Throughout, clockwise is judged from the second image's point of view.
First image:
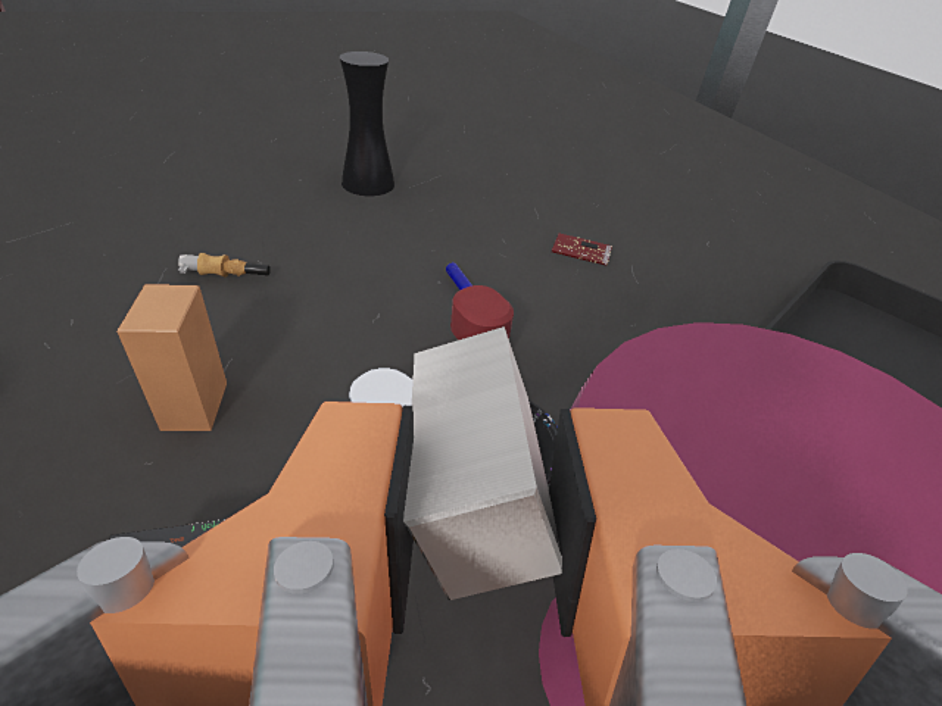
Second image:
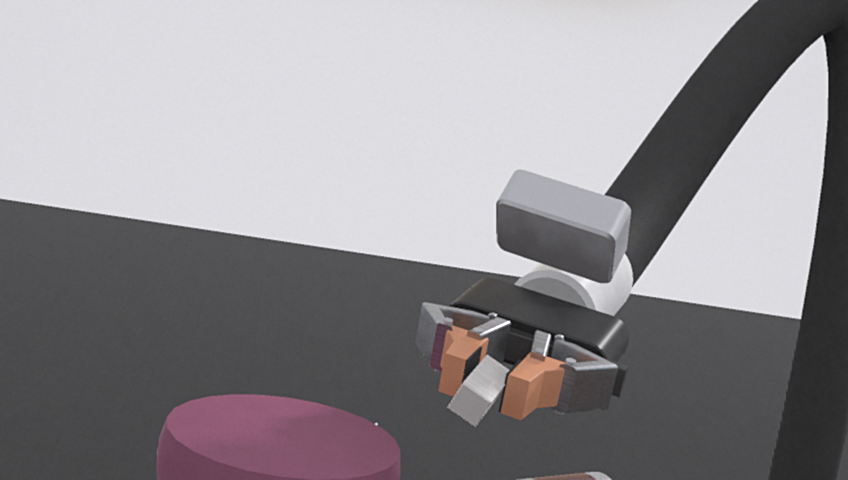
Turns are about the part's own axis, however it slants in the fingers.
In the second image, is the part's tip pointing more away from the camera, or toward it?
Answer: Toward
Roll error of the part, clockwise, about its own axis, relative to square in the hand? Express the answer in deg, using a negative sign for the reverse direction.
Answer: 19
